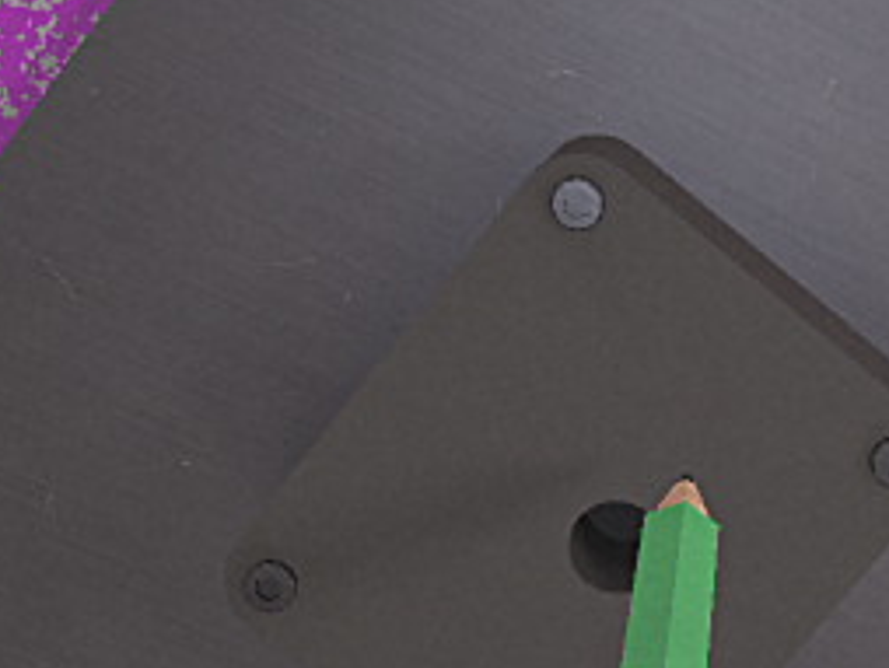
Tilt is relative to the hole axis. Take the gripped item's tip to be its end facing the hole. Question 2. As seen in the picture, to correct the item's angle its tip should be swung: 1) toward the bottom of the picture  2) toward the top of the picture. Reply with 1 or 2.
1
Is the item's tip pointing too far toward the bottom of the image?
No
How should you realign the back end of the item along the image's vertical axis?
Tilt it up
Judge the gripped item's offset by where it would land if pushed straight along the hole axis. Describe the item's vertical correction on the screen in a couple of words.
Move it down
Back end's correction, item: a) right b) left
a
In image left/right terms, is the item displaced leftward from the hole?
No
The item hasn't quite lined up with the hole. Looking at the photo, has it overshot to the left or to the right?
It has overshot to the right.
